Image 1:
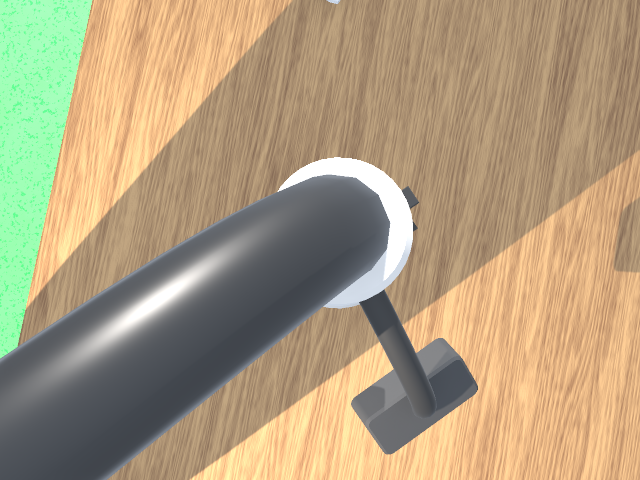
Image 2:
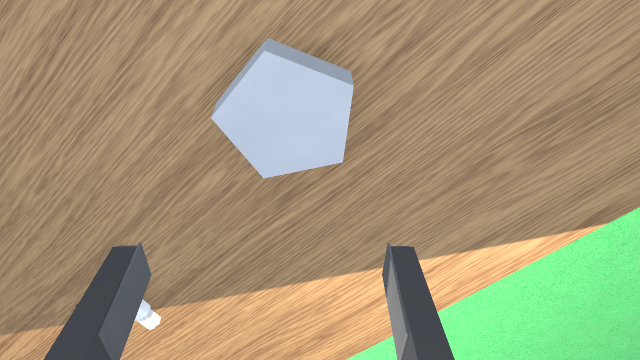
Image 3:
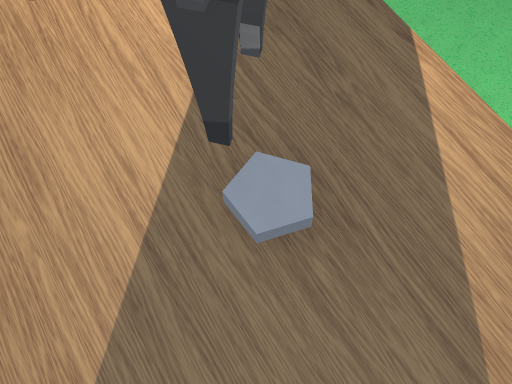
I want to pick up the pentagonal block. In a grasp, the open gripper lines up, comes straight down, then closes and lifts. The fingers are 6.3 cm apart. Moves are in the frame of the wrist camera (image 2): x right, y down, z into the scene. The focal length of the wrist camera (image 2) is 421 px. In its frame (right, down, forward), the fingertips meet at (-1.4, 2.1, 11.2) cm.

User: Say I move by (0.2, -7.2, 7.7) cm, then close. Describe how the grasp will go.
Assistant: The fingers miss it, and close on air.

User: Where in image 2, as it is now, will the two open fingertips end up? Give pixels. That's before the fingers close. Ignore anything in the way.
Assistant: (221, 65) and (361, 67)

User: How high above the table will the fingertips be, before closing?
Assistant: 2.6 cm
